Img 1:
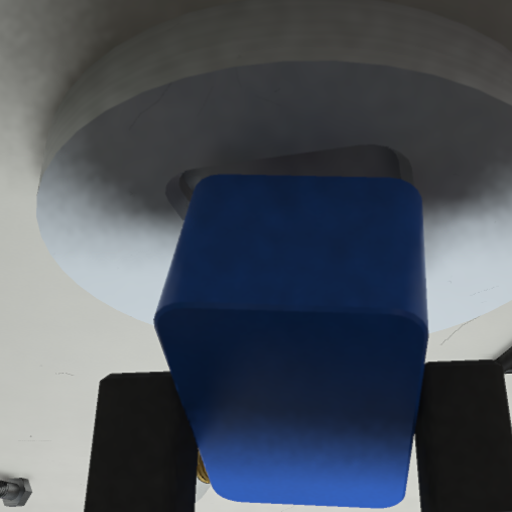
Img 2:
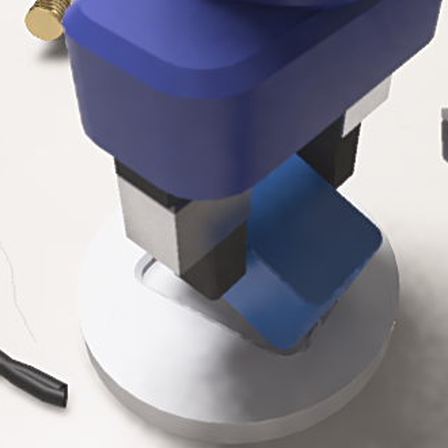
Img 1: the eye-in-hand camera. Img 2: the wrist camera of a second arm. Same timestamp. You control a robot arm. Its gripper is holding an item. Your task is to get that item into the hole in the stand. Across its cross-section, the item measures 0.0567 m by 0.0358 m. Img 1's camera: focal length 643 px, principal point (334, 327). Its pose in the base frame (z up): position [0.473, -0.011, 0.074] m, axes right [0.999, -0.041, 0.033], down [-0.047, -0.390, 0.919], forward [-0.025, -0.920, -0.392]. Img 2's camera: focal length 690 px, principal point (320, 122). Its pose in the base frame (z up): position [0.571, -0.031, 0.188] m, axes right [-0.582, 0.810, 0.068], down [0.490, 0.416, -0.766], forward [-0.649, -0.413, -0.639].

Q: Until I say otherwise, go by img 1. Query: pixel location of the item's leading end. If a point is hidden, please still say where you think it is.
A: (313, 301)

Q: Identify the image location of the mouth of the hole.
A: (316, 254)

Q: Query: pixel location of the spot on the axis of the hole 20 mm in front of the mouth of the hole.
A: (318, 350)

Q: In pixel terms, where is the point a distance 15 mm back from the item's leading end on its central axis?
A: (306, 367)

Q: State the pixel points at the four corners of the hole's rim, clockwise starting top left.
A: (166, 180), (396, 148), (418, 305), (265, 321)

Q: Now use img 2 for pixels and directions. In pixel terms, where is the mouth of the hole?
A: (243, 271)

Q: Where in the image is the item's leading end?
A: (252, 252)

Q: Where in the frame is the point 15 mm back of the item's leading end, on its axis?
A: (266, 225)

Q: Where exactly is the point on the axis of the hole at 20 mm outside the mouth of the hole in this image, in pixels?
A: (243, 229)

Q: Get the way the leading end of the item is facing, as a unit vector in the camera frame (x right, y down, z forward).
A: [-0.35, 0.65, 0.68]

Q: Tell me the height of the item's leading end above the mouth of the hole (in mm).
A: 11.4

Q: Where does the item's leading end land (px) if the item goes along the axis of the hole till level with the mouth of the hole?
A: (251, 275)

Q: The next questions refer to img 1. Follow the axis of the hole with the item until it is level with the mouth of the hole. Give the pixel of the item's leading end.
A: (312, 247)

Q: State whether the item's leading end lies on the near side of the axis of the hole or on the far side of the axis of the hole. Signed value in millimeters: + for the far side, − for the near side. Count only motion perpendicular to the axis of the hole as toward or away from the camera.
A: -3.0

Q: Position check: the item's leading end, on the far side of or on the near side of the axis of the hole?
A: Near side

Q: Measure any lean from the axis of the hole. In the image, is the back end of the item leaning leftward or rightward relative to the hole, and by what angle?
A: Leftward, 5°

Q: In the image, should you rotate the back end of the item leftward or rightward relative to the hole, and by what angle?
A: Rightward, 5°

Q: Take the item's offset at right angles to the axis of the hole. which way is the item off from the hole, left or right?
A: left

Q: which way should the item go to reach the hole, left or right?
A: right

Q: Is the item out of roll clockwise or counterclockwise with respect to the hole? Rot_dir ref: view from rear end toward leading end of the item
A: Clockwise

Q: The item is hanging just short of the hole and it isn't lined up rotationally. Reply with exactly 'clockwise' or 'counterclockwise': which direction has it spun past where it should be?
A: clockwise

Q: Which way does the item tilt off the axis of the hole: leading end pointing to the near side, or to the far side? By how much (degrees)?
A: 17 deg to the far side

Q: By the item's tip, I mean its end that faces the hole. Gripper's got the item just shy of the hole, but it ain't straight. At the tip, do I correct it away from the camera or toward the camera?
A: Toward

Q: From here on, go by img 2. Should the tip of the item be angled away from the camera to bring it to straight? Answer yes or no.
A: no

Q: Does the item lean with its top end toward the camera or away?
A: toward
